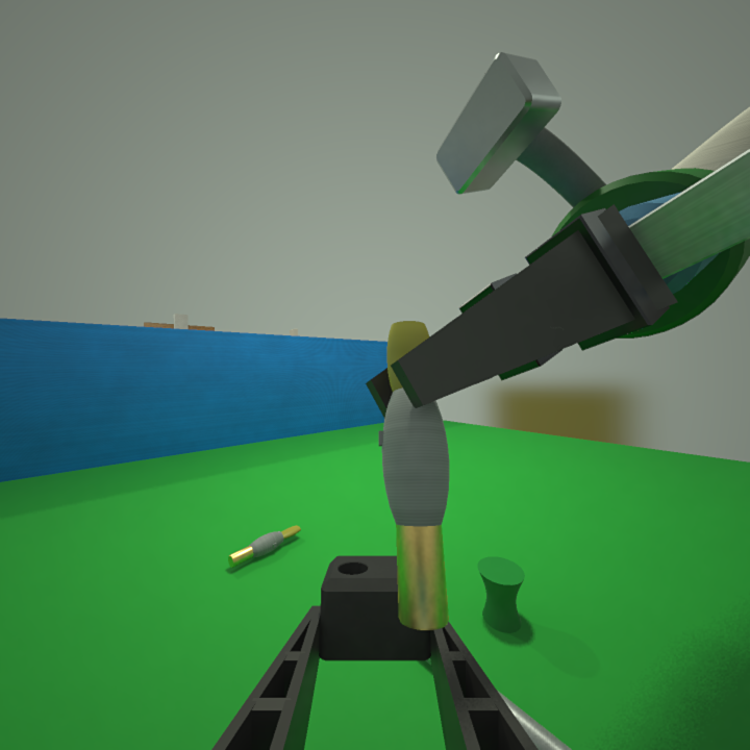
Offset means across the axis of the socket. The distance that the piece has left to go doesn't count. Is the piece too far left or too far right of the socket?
right

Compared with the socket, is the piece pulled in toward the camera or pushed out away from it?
Pulled in

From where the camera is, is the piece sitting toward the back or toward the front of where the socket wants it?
front

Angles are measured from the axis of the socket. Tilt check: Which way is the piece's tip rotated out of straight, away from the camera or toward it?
The tip is rotated 9.7° toward the camera.
